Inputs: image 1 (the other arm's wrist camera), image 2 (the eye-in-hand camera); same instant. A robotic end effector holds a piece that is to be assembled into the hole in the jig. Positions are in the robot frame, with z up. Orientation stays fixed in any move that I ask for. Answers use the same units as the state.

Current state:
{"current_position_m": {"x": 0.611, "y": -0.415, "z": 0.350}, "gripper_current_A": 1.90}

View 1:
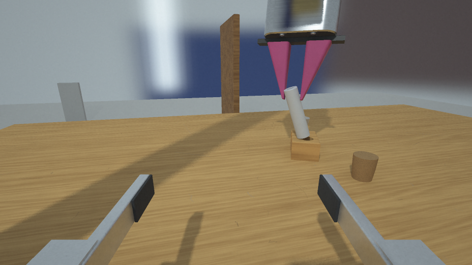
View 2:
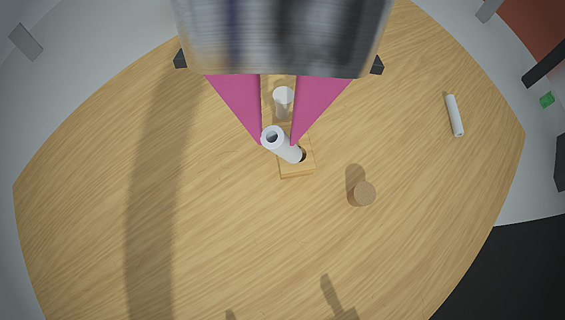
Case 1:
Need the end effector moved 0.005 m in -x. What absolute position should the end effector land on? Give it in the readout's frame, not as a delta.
{"x": 0.606, "y": -0.415, "z": 0.350}
